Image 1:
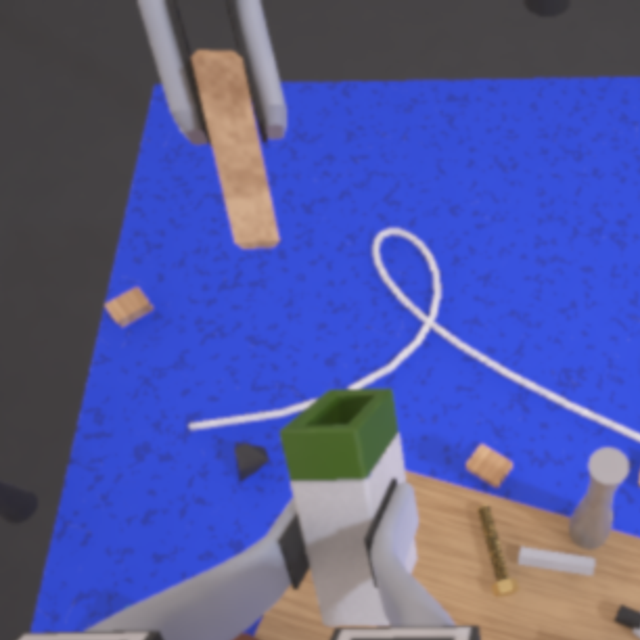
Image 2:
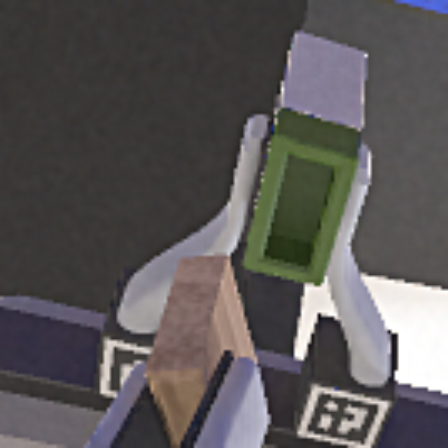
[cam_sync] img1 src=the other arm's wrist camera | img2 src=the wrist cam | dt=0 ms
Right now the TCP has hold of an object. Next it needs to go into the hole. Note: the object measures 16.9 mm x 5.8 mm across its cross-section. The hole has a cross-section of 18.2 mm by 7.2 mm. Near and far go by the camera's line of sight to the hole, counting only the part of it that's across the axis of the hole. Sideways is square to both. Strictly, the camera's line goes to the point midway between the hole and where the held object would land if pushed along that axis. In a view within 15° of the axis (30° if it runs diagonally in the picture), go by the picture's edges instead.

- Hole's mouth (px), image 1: (340, 406)
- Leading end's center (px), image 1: (259, 245)
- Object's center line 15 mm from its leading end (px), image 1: (234, 132)
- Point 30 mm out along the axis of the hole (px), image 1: (305, 213)
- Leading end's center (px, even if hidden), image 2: (220, 307)
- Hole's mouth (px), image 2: (298, 216)
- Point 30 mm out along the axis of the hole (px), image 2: (279, 342)
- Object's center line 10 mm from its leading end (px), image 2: (209, 357)
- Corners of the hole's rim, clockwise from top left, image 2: (288, 156), (337, 170), (308, 270), (262, 259)
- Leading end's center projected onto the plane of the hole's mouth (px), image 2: (245, 202)
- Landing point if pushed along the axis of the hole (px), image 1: (294, 408)
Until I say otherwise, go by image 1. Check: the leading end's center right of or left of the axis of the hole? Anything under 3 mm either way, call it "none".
Left
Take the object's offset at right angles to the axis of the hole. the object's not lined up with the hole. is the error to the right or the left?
to the left
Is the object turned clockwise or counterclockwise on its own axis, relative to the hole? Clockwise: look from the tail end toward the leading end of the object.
Counterclockwise
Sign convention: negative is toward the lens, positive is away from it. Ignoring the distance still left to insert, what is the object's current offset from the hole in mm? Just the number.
3.0
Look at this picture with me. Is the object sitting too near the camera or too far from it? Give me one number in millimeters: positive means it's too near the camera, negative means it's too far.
-3.0 mm
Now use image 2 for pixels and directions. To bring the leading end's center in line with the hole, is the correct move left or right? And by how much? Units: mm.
8.0 mm right
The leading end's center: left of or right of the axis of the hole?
Left
